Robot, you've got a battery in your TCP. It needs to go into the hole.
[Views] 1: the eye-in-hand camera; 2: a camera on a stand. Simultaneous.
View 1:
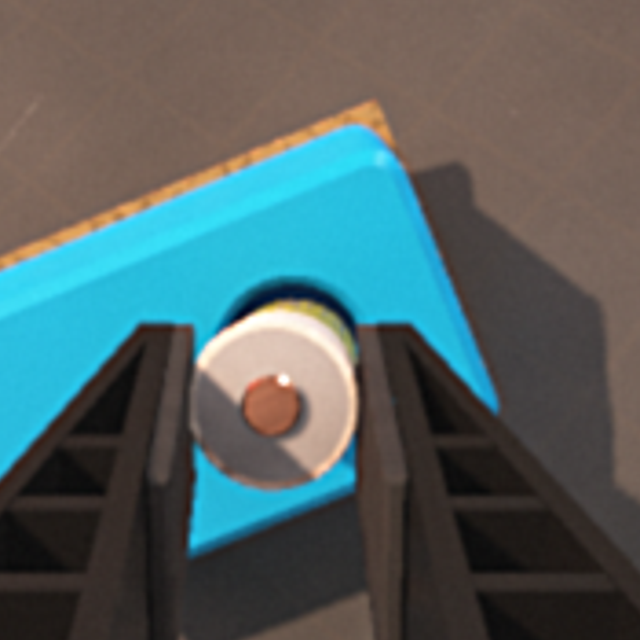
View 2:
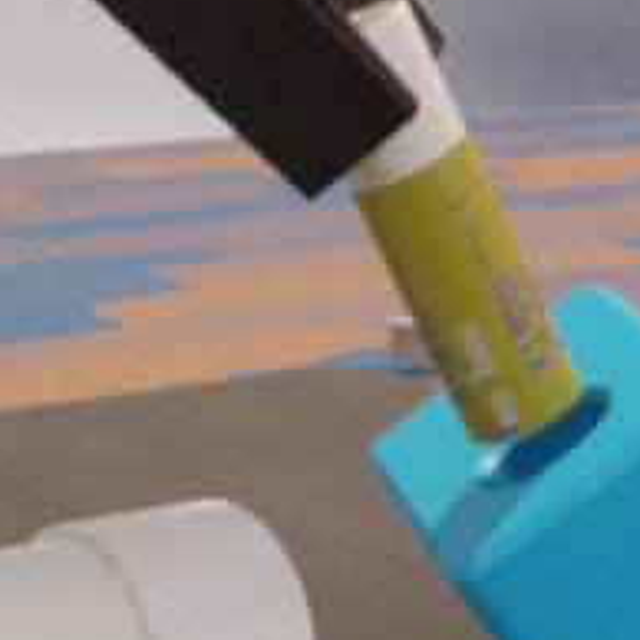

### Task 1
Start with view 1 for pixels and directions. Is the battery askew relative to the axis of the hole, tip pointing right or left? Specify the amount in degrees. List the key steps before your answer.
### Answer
Tip at (294, 362)
50 mm back along its center line: (271, 404)
If it were straight, that would be at (303, 503)
The difference has a component of 31.7 px left
At about 12.01 px/mm, that's 31.7 / 12.01 = 2.6 mm
Its tail end leans asin(2.6 / 50) = 3° that way, so its tip points right
Final answer: Right, 3°

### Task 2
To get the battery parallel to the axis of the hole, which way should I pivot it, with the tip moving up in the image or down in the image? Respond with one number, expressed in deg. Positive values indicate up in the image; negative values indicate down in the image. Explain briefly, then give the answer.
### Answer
Tip at (294, 362)
50 mm back along its center line: (271, 404)
If it were straight, that would be at (303, 503)
The difference has a component of 95.6 px up in the image
At about 11.68 px/mm, that's 95.6 / 11.68 = 8.2 mm
Its tail end leans asin(8.2 / 50) = 9° that way, so its tip points down in the image
Final answer: 9

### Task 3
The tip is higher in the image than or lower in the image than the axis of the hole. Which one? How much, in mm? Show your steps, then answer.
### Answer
Tip at (294, 362), hole at (293, 355)
Gap along the axis ≈ 3.6 mm
Pushed straight in, it lands at (293, 355)
Its miss has a component of 0.3 px down in the image
Scale that way ≈ 8.32 px/mm
Offset = 0.3 / 8.32 = 0.0 mm
Final answer: 0.0 mm
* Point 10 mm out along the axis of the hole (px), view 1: (295, 375)
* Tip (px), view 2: (526, 415)
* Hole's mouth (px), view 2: (543, 438)
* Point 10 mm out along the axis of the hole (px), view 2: (495, 372)
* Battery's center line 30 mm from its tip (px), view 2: (420, 189)
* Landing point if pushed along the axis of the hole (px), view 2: (542, 438)
